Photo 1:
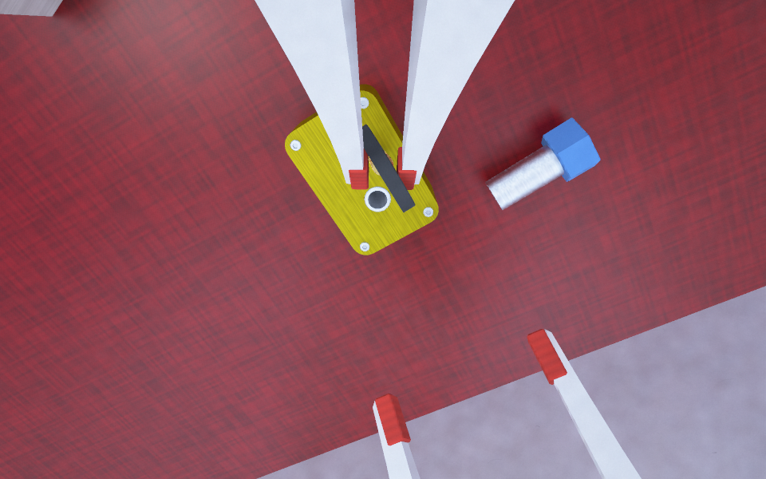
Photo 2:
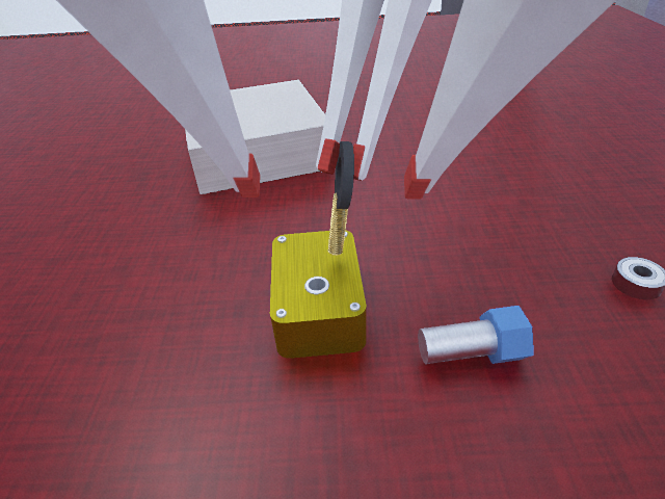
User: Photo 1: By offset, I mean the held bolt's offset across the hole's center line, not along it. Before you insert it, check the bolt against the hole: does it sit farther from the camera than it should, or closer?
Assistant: Closer
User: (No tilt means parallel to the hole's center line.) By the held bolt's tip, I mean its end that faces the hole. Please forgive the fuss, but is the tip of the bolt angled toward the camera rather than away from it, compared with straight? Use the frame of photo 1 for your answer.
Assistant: No
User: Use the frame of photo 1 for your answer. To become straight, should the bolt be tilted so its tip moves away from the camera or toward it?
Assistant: It should be tilted so its tip moves toward the camera.
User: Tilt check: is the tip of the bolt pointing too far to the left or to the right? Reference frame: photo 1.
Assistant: left
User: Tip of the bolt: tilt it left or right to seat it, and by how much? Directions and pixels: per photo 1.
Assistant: Right by 4.2°
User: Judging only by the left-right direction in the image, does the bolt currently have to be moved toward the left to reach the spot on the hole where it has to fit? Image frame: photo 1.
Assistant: No
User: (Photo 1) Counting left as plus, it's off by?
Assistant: 1.2 mm
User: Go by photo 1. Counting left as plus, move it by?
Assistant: -1.2 mm
